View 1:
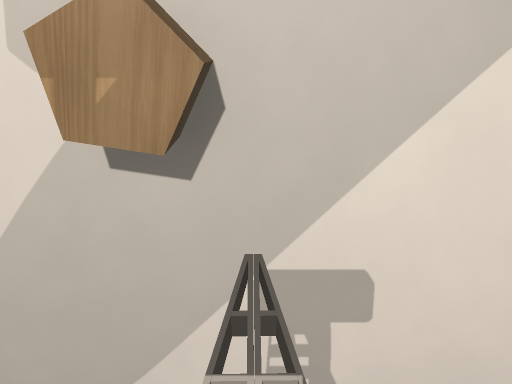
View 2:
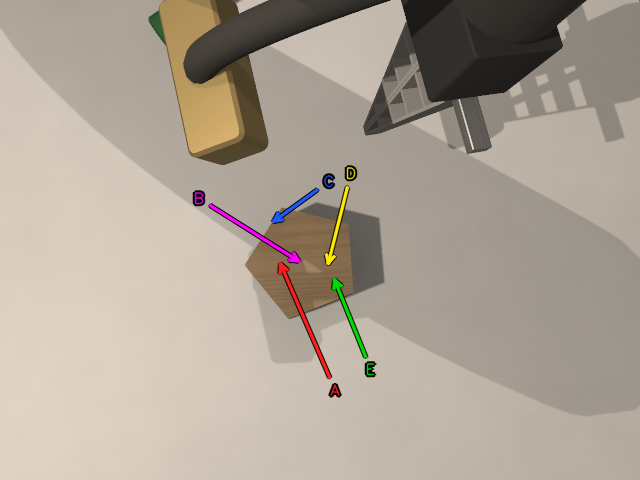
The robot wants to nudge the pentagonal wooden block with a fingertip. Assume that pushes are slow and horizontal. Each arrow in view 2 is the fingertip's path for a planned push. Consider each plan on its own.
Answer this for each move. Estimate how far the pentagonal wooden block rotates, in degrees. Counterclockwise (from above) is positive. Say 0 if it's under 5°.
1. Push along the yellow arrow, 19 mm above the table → -28
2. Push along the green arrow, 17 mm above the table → 16
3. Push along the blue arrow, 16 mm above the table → 19
